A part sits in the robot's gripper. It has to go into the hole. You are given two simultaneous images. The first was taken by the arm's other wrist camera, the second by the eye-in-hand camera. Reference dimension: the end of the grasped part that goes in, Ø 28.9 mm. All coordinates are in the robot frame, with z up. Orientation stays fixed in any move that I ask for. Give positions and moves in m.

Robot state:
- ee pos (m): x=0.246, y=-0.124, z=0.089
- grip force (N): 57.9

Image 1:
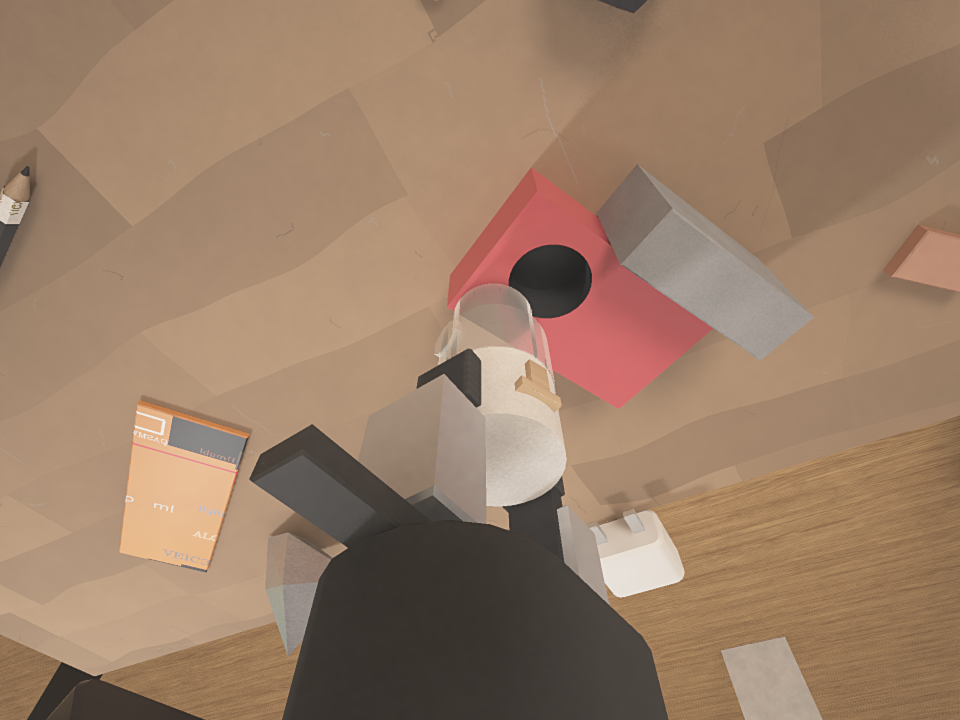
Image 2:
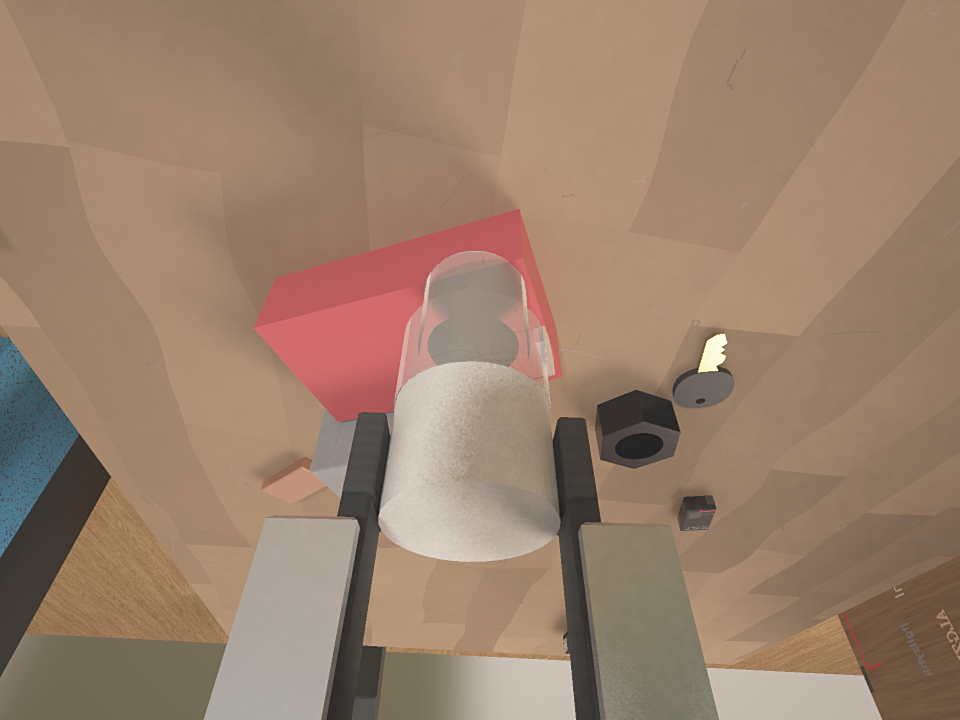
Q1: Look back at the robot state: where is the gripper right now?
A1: x=0.246, y=-0.124, z=0.089
